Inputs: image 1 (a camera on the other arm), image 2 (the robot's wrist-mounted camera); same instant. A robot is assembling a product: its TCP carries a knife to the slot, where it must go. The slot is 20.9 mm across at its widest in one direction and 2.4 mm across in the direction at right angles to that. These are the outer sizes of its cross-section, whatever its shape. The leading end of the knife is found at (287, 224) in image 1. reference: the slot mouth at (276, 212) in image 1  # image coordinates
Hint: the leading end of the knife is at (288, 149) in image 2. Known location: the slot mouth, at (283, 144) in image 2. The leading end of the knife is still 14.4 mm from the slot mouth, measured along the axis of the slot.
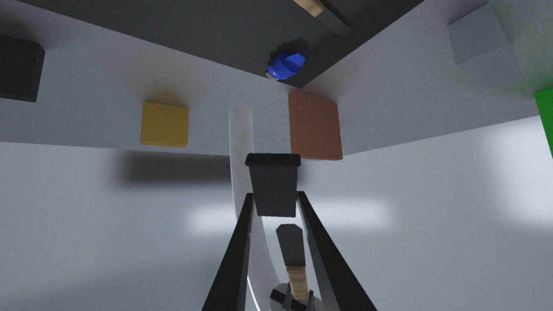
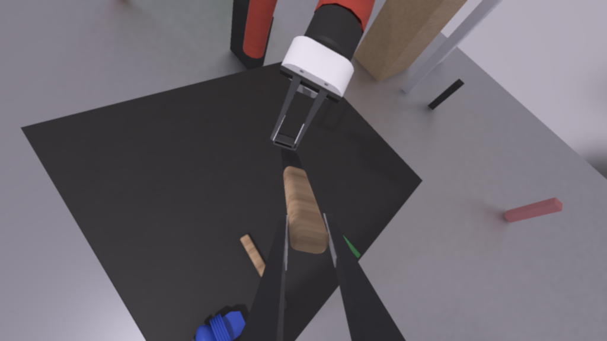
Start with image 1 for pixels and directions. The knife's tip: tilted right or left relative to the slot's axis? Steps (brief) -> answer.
Tip at (287, 224)
50 mm back along its center line: (293, 254)
If it were straight, that would be at (288, 255)
The difference has a component of 5.4 px right
At about 1.15 px/mm, that's 5.4 / 1.15 = 4.7 mm
Its rear end leans asin(4.7 / 50) = 5° that way, so its tip points left
Final answer: Left
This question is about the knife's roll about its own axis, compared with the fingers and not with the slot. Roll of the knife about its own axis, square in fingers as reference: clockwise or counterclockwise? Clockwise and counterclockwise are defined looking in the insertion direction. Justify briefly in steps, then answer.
Across its tip, its midline runs from (280, 224) to (294, 224)
Square in the fingers, that would run from (281, 222) to (294, 226)
So it's rolled about 21° clockwise
Final answer: Clockwise
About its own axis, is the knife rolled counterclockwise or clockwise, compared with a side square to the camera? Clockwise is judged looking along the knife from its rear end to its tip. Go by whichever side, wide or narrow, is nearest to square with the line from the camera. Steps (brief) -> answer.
Across its tip, its midline runs from (280, 224) to (294, 224)
Square to the camera, that would run from (281, 225) to (294, 222)
So it's rolled about 11° counterclockwise
Final answer: Counterclockwise
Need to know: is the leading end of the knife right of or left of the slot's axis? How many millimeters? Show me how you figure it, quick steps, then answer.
Tip at (287, 224), slot at (276, 212)
Gap along the axis ≈ 14.4 mm
Pushed straight in, it lands at (287, 212)
Its miss has a component of 11.0 px right
Scale that way ≈ 1.51 px/mm
Offset = 11.0 / 1.51 = 7.3 mm
Final answer: 7.3 mm right
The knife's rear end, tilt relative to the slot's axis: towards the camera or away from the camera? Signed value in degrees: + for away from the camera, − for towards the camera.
0
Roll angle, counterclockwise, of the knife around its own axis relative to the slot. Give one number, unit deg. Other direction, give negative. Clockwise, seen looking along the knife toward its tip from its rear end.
0
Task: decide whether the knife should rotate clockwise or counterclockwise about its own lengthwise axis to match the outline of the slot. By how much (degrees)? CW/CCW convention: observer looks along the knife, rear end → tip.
0°
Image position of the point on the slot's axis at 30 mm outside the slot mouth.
(278, 235)
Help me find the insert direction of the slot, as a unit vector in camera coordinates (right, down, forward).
[-0.04, -0.77, -0.64]
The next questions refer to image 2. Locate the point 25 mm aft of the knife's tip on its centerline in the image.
(290, 156)
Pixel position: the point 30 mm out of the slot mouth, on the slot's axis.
(282, 150)
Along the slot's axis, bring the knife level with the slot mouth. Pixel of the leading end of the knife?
(289, 147)
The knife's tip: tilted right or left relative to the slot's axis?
Left
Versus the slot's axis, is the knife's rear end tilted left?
No
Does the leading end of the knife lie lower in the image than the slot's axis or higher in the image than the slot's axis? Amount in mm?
3.0 mm lower
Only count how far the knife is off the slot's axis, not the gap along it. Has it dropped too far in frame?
Yes
